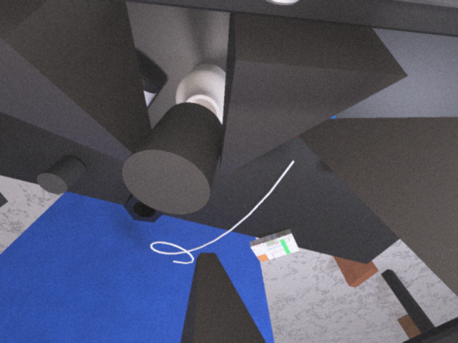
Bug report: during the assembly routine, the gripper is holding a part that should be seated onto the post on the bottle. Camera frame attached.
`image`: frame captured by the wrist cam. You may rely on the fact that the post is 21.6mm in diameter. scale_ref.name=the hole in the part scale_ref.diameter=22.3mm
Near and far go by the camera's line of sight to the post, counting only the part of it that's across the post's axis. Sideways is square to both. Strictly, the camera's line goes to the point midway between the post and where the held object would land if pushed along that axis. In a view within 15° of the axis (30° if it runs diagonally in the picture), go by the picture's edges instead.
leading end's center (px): (193, 132)
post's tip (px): (201, 115)
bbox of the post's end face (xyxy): [182, 95, 219, 132]
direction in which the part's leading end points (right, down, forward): [0.11, -0.64, 0.76]
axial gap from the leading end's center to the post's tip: 35.4 mm
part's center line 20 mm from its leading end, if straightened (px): (185, 156)
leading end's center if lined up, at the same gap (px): (193, 141)
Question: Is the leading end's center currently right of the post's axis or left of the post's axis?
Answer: left
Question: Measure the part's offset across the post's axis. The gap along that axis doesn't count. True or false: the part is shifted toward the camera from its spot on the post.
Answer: True
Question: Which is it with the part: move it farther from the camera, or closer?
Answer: Move it farther from the camera, 3.8 mm.
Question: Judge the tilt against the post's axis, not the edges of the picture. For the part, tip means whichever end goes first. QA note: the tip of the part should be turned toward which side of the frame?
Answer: Left
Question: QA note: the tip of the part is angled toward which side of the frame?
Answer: Right
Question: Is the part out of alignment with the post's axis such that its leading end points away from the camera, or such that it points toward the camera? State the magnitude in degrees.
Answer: toward, 10°
